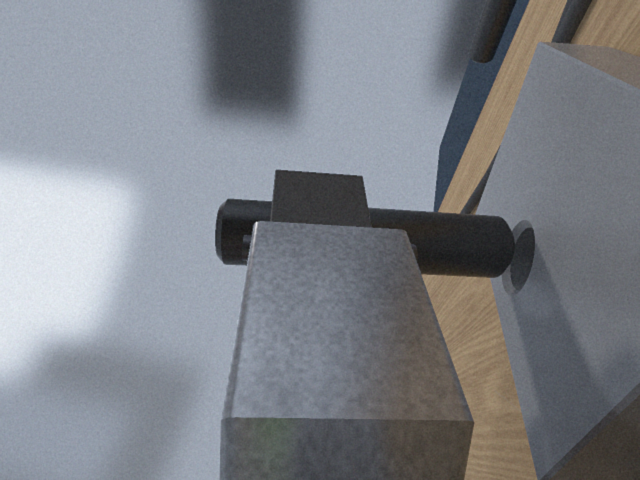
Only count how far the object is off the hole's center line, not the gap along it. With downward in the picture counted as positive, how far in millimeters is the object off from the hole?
-2 mm
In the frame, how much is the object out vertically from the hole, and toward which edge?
2 mm, toward the top edge
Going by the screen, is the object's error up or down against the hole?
The error is up on the screen.
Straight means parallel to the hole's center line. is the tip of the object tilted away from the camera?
yes
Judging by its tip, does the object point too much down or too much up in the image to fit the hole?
up
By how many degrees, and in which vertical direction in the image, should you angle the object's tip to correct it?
6° down
